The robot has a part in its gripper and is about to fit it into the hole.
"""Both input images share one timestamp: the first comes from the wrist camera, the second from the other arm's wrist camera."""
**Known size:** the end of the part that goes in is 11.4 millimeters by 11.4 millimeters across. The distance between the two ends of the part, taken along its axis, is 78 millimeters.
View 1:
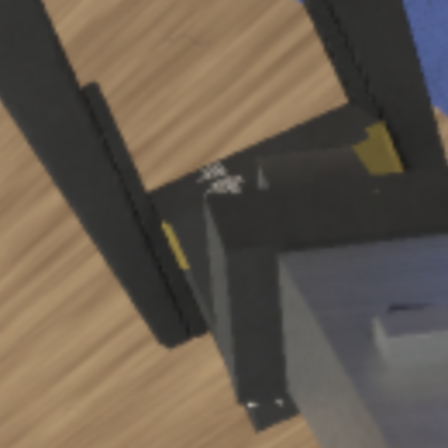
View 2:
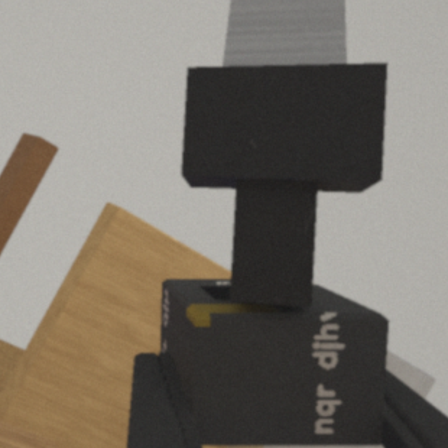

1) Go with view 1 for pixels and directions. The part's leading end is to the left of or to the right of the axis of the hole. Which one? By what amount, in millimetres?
Left, 5.6 mm
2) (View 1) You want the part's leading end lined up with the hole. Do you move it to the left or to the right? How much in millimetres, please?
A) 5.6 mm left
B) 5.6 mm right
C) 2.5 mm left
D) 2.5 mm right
B
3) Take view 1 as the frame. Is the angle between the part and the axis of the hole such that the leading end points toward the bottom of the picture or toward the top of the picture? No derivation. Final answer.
Up
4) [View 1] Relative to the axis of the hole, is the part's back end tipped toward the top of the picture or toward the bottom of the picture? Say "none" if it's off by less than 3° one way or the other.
Down
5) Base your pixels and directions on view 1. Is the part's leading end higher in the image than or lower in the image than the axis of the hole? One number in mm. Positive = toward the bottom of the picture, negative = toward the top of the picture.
-10.4
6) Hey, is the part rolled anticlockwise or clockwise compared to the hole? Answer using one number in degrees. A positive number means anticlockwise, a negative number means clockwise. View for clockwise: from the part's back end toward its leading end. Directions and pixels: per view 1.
-17.4
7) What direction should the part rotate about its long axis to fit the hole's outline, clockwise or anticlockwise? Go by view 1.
Anticlockwise
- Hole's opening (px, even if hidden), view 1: (347, 278)
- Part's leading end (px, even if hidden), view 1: (304, 195)
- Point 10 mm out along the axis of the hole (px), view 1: (365, 300)
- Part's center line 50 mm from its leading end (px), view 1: (412, 386)
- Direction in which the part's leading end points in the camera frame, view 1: [-0.01, -0.32, 0.95]
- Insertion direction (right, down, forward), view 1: [0.00, -0.17, 0.98]
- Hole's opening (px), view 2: (240, 292)
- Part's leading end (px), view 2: (268, 301)
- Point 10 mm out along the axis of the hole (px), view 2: (242, 235)
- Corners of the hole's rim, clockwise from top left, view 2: (198, 285), (263, 286), (287, 300), (215, 299)
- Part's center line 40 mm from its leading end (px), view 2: (282, 45)
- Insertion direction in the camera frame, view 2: [-0.01, 0.99, 0.11]
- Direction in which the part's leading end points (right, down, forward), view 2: [-0.06, 1.00, -0.03]
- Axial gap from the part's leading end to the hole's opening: 1.0 mm
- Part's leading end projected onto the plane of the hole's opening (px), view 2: (268, 308)
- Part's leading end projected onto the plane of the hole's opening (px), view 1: (303, 194)
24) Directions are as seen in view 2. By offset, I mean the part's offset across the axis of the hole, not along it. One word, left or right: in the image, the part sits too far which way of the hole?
right
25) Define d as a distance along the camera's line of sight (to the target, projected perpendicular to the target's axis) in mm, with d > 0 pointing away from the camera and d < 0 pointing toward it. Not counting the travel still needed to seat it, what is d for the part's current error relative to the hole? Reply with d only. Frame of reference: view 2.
-11.0
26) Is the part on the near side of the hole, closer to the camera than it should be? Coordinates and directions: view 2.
Yes
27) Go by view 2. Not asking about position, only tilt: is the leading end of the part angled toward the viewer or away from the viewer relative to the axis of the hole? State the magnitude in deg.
Toward, 8.3°
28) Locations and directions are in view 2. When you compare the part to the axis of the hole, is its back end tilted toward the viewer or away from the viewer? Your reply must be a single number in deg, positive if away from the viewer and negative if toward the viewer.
8.3
